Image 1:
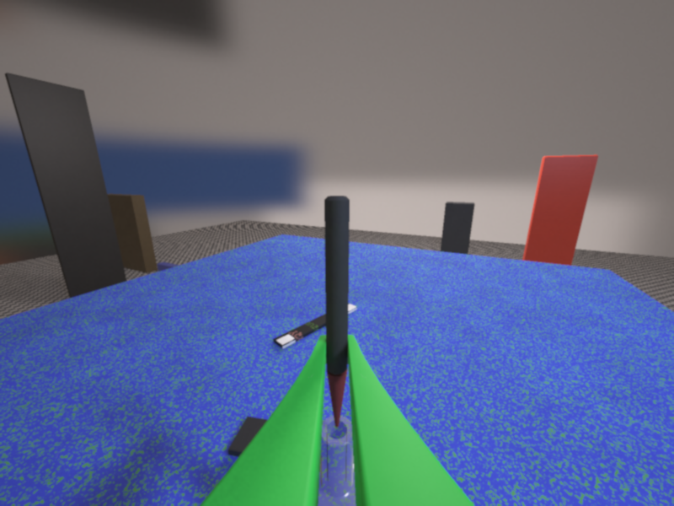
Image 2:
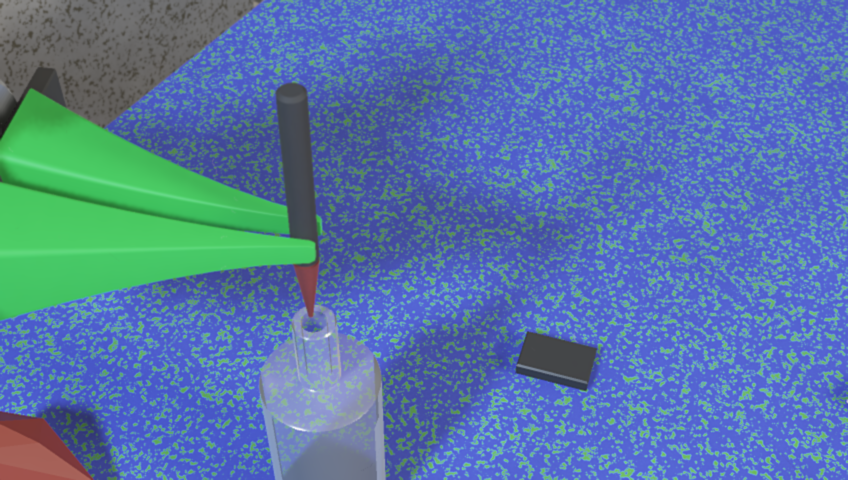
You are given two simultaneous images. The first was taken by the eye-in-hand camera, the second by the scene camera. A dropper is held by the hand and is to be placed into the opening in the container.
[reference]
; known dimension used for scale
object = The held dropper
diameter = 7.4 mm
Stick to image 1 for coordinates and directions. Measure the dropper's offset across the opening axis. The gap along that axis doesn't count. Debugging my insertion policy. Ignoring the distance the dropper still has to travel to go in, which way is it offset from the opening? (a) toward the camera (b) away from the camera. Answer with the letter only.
a
